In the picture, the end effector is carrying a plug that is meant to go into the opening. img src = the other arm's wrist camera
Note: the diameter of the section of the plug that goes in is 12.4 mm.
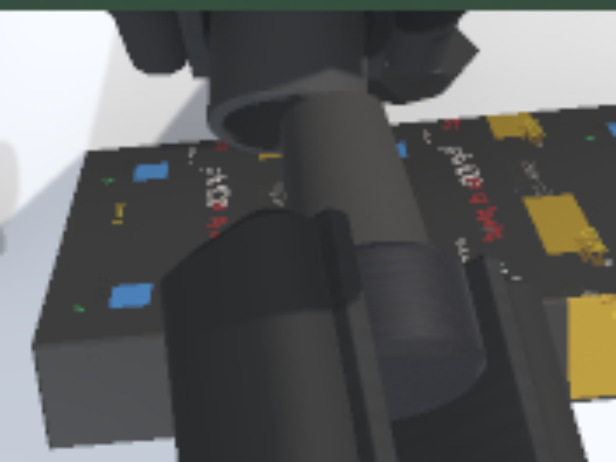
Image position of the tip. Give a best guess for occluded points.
[332, 120]

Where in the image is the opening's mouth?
[288, 126]

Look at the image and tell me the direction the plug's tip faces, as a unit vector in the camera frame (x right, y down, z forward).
[-0.15, -0.80, 0.58]

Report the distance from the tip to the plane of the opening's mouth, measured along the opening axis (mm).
1.2

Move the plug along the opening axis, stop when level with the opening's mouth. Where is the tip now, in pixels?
[332, 108]

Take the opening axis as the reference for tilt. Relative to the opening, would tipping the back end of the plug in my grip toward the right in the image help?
No

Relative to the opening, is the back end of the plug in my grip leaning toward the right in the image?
Yes

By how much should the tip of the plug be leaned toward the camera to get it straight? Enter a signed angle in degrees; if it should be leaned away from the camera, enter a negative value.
8°

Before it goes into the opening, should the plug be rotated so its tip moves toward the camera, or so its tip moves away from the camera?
It should be rotated so its tip moves toward the camera.

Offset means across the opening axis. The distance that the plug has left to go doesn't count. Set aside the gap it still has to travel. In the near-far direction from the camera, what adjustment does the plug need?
Move it farther from the camera.

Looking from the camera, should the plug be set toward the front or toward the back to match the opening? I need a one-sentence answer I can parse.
It should be set toward the back.
